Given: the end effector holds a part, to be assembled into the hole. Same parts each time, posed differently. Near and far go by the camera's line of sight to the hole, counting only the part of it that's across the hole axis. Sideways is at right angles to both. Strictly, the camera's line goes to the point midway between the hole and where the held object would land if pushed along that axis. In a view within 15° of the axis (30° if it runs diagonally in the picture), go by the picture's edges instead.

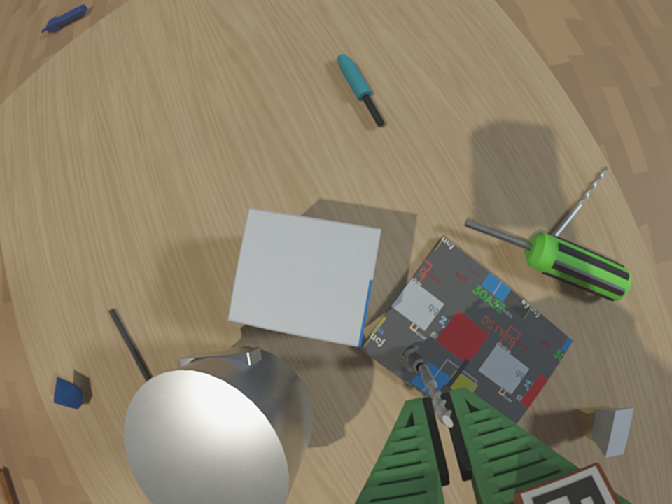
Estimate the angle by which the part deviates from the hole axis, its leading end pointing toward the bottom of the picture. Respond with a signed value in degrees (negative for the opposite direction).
0
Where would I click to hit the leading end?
(423, 368)
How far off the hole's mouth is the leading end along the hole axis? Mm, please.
Unclear from nearly end-on: about 0 to 10 mm. A side view would settle it.

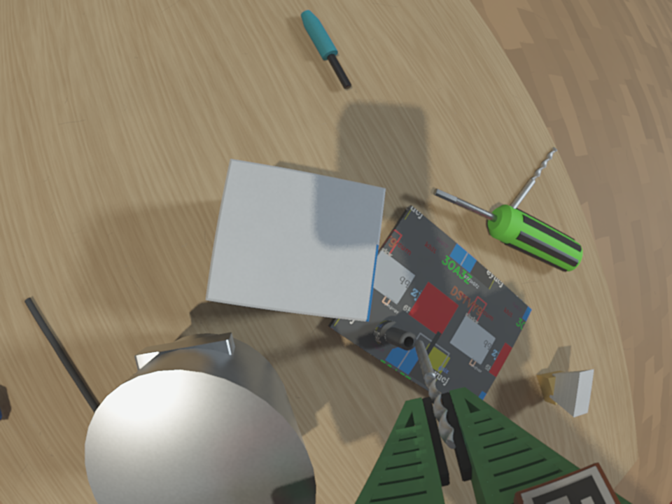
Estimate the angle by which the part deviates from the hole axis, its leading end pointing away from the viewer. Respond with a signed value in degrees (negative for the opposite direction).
12
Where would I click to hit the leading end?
(418, 344)
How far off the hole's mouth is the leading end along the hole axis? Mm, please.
1.9 mm

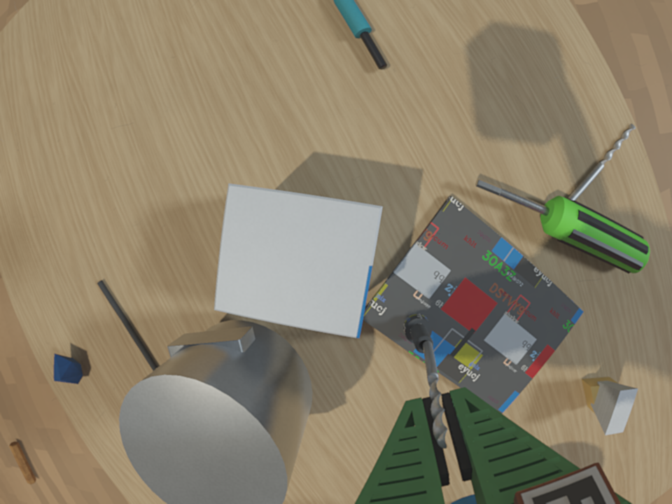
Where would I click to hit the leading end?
(427, 344)
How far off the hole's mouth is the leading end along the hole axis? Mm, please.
0.5 mm

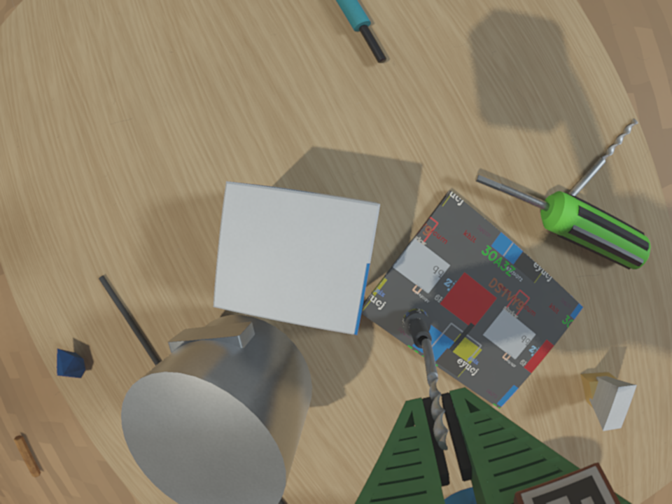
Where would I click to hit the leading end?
(426, 342)
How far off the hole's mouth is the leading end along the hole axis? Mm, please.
1.7 mm

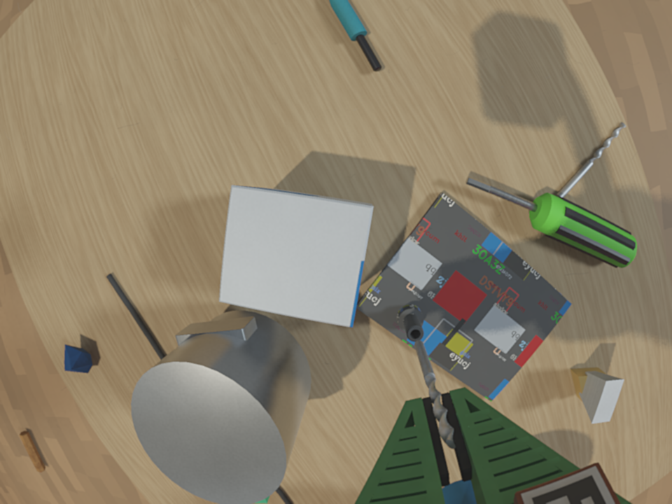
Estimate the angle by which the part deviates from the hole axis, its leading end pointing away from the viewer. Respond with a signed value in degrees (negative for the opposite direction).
0
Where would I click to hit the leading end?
(418, 344)
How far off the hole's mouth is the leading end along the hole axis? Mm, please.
9.7 mm

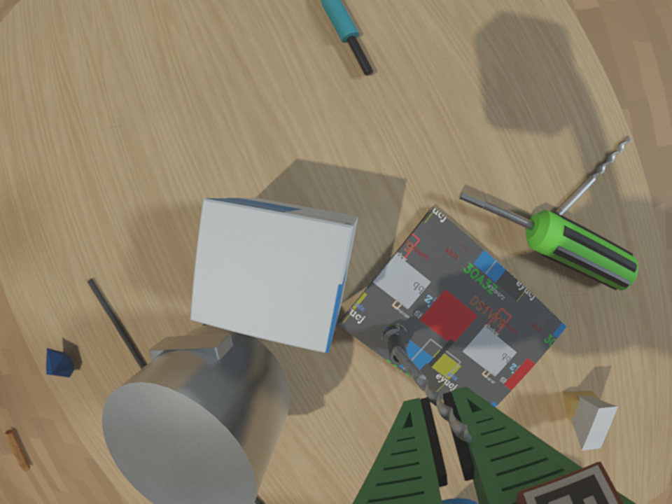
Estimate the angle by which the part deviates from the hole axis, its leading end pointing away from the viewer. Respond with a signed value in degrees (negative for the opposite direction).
1
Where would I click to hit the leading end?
(396, 350)
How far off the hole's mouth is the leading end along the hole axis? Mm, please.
1.5 mm

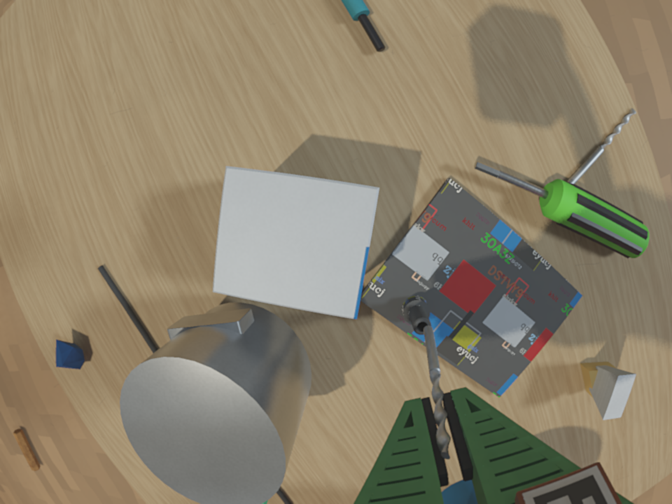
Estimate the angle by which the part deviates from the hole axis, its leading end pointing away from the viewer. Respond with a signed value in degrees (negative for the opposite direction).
-6
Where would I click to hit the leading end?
(428, 329)
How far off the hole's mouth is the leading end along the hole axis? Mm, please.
3.6 mm

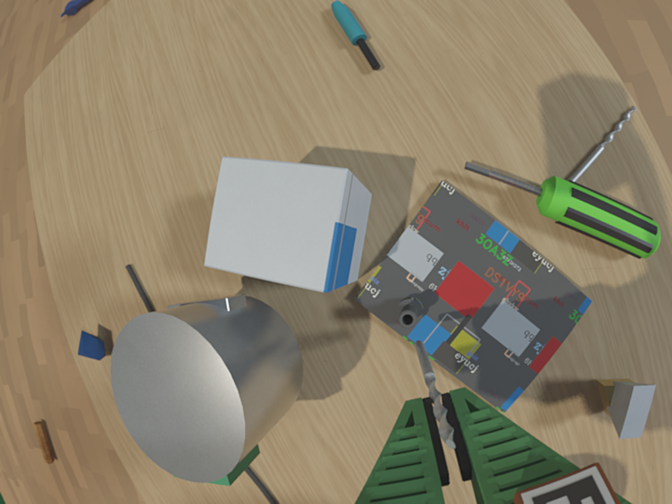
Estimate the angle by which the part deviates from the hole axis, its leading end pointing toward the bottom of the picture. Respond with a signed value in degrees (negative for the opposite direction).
-8
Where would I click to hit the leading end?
(418, 344)
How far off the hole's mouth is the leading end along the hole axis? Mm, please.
Unclear from nearly end-on: about 0 to 4 mm. A side view would settle it.
